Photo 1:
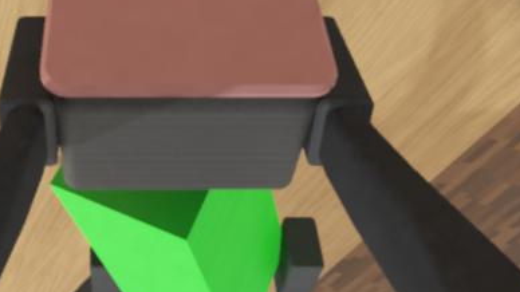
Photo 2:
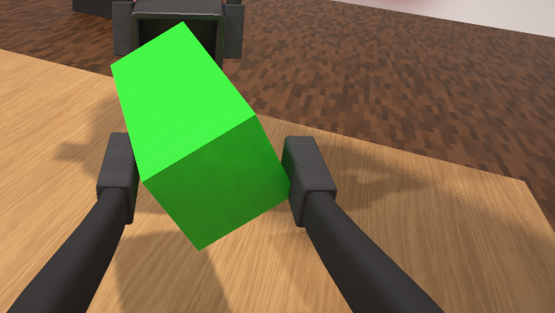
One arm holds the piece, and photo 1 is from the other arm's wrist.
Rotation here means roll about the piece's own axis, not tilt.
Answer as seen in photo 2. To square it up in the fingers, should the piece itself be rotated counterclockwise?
no

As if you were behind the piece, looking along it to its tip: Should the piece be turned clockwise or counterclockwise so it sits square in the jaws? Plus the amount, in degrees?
clockwise, 29°
